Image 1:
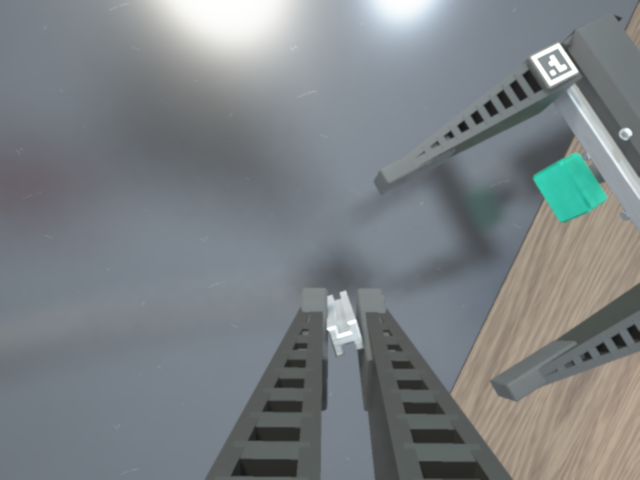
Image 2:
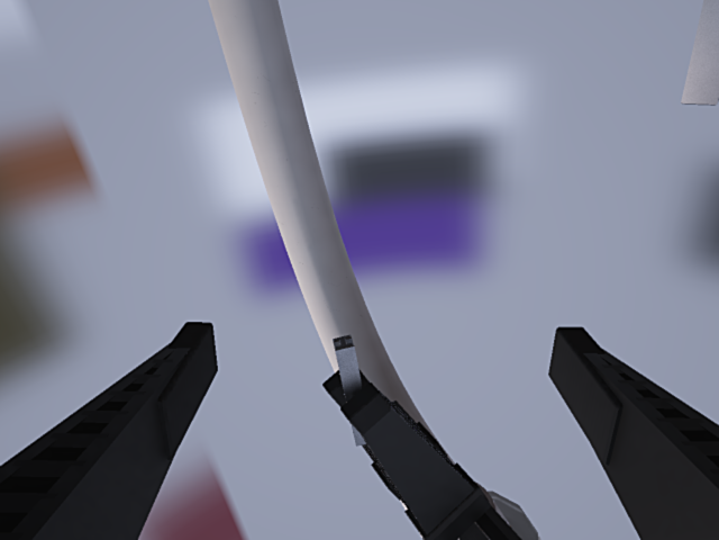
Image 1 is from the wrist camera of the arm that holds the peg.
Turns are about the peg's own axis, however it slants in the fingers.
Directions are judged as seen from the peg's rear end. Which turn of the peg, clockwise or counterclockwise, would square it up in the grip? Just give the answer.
clockwise
